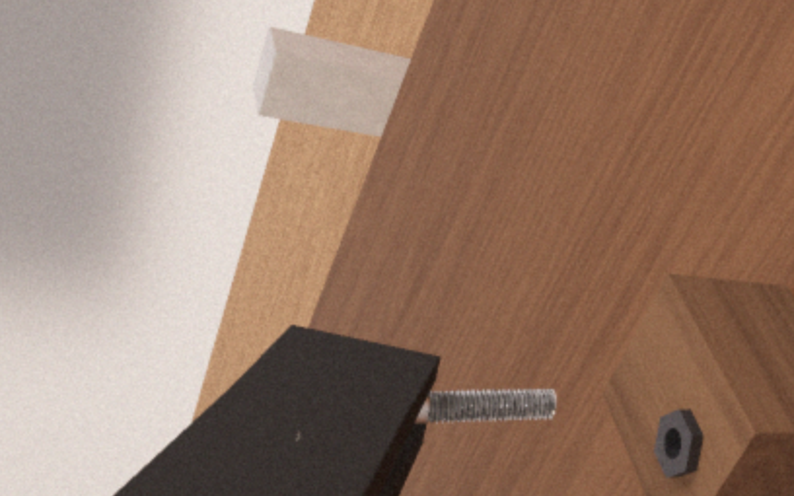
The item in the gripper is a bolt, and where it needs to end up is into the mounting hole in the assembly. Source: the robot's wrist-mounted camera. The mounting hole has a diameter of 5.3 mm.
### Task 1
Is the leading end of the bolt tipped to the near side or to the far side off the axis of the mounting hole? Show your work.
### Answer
If it were straight, the bolt would be seen about 64° from end-on
It's seen about 72° from end-on
Its back end leans 72 - 64 = 8° to the far side, so its leading end points to the near side
Answer: near side

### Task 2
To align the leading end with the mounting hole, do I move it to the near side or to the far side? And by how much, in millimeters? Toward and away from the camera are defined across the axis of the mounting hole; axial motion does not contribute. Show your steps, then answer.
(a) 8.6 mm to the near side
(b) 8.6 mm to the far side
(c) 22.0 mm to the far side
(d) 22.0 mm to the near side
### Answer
Leading end at [552, 403], mounting hole at [672, 443]
Gap along the axis ≈ 17.9 mm
Pushed straight in, it lands at [646, 403]
Its miss has a component of 26.7 px to the far side
Scale that way ≈ 3.12 px/mm
Offset = 26.7 / 3.12 = 8.6 mm
Answer: a

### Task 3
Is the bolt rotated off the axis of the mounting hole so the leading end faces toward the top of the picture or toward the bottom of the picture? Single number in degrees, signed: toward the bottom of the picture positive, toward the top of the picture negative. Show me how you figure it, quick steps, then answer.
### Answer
Leading end at [552, 403]
10 mm back along its center line: [490, 405]
If it were straight, that would be at [493, 403]
The difference has a component of 1.4 px toward the bottom of the picture
At about 6.45 px/mm, that's 1.4 / 6.45 = 0.2 mm
Its back end leans asin(0.2 / 10) = 1° that way, so its leading end points toward the top of the picture
Answer: -1
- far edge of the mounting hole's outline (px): [664, 443]
